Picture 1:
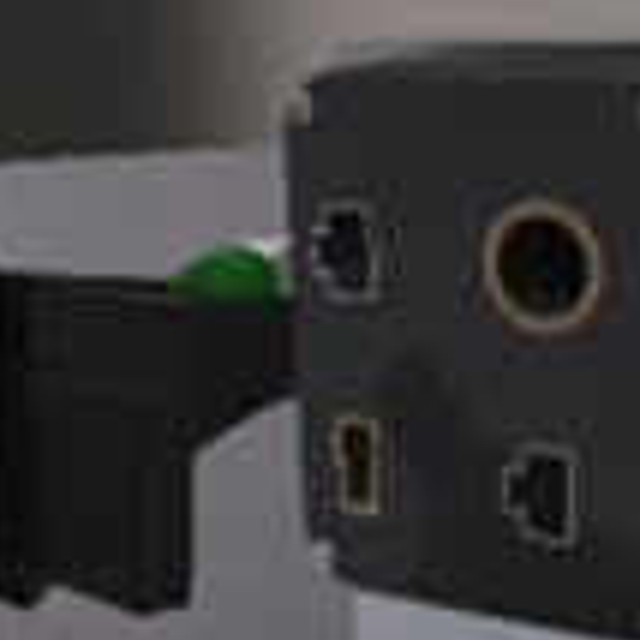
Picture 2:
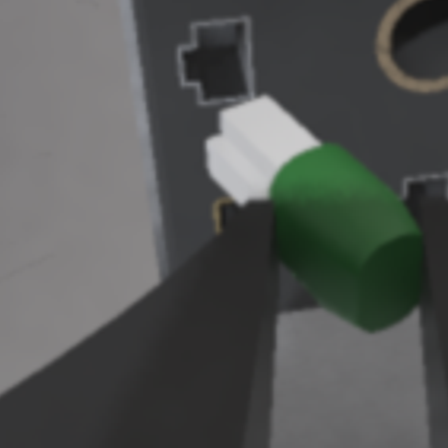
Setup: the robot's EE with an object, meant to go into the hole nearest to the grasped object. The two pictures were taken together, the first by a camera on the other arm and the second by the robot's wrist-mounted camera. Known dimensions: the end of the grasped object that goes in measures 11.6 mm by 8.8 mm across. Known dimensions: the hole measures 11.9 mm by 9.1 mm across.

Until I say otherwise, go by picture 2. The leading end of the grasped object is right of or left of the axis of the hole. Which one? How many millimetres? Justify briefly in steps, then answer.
Leading end at [245, 141], hole at [223, 62]
Gap along the axis ≈ 19.1 mm
Pushed straight in, it lands at [226, 65]
Its miss has a component of 2.5 px right
Scale that way ≈ 7.19 px/mm
Offset = 2.5 / 7.19 = 0.3 mm
So: Right, 0.3 mm
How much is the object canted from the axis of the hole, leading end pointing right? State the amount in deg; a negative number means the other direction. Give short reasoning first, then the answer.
Leading end at [245, 141]
30 mm back along its center line: [380, 273]
If it were straight, that would be at [283, 297]
The difference has a component of 101.8 px right
At about 9.22 px/mm, that's 101.8 / 9.22 = 11.0 mm
Its back end leans asin(11.0 / 30) = 22° that way, so its leading end points left
So: -22
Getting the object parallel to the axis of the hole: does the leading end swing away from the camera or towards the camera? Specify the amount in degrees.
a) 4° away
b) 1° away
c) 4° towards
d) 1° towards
a
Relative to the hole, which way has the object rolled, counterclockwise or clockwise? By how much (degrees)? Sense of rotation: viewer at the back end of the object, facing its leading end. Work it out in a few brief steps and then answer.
Across its leading end, its midline runs from [214, 152] to [274, 130]
Matched to the hole, that would run from [214, 152] to [274, 130]
So it's rolled about 0°
So: 0°
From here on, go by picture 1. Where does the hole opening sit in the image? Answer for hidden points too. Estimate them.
[349, 252]
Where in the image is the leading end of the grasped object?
[270, 283]
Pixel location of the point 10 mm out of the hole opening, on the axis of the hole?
[307, 265]
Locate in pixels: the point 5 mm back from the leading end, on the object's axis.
[260, 291]
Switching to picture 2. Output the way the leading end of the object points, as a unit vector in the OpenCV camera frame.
[-0.53, -0.56, 0.64]
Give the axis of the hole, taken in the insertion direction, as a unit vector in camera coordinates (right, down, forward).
[-0.18, -0.65, 0.74]
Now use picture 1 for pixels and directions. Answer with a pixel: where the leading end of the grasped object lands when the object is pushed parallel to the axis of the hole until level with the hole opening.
[352, 257]
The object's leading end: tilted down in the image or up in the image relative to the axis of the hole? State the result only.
Up
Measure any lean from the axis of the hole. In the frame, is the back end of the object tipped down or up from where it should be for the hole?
down
